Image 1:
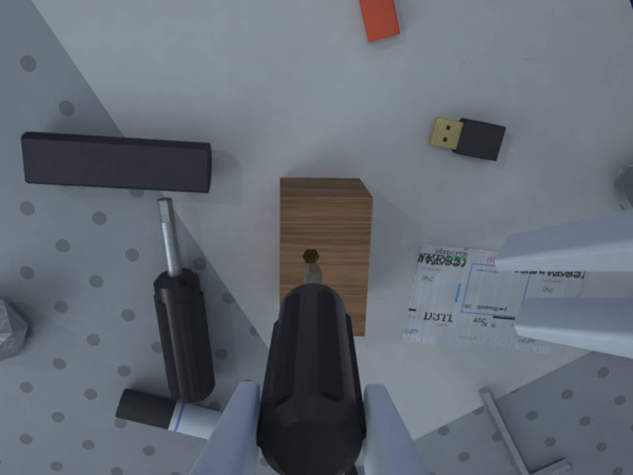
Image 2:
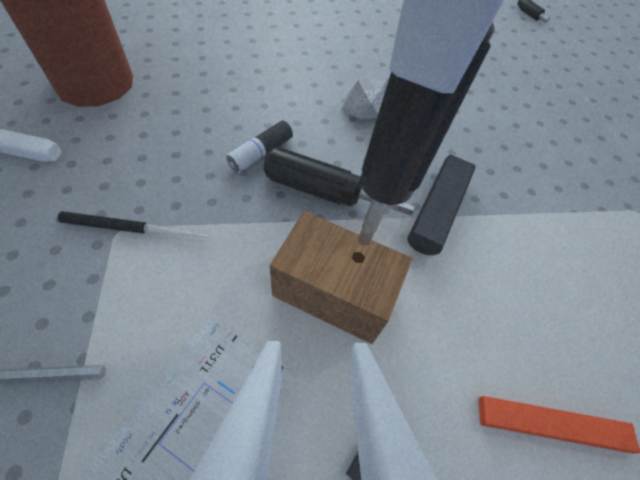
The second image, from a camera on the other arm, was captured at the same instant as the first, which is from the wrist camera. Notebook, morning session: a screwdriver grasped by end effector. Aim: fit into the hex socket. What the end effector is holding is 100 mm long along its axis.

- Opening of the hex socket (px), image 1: (311, 256)
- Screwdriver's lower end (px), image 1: (313, 270)
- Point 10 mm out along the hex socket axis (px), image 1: (312, 265)
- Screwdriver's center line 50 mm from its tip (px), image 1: (312, 332)
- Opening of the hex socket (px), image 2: (358, 257)
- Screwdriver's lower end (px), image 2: (364, 240)
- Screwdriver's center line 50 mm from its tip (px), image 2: (396, 160)
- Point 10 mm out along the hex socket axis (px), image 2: (361, 247)
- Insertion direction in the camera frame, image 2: [-0.08, 0.52, 0.85]
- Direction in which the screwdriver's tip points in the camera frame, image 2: [-0.12, 0.56, 0.82]
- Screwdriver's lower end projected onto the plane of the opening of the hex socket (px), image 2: (358, 257)
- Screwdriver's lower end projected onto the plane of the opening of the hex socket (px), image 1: (311, 256)
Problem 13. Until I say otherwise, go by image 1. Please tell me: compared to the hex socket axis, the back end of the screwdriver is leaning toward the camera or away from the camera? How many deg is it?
Toward, 2°
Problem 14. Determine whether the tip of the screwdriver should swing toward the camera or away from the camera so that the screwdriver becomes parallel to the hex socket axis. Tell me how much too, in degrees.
Toward, 2°
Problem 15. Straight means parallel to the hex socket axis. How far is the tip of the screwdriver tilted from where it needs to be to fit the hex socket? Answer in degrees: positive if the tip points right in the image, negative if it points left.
+3°
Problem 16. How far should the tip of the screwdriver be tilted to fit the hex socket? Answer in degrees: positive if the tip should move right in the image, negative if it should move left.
-3°
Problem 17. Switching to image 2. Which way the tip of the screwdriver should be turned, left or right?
It should be turned to the right.
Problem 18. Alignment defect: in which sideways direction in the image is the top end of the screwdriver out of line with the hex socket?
Right
